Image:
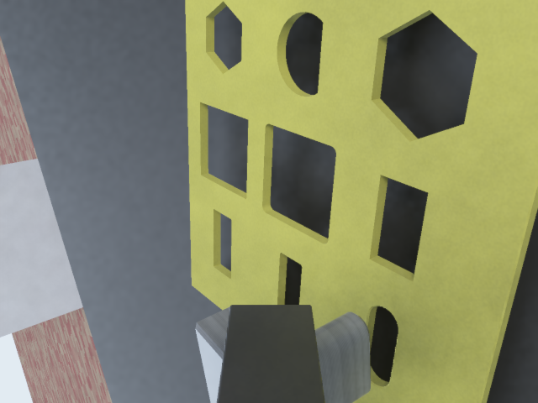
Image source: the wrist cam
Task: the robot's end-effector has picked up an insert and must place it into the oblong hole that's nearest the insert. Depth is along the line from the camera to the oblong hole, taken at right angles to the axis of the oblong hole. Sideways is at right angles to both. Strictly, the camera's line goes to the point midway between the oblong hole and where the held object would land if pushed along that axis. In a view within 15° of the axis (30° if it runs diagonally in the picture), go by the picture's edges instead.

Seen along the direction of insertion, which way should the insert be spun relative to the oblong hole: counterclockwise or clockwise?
It should be spun clockwise.
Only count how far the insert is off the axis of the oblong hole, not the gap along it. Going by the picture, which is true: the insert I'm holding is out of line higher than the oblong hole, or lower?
higher
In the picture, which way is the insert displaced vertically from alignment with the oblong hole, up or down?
Up
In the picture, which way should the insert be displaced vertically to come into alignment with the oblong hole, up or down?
Down
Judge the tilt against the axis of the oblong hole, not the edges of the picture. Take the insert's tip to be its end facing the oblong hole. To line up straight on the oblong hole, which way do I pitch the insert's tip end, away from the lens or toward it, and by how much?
Away from the lens, 10°
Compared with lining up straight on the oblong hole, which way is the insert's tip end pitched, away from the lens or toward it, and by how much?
Toward the lens, 10°
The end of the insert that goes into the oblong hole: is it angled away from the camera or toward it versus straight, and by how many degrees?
Toward the camera, 10°
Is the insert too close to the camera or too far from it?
Too close
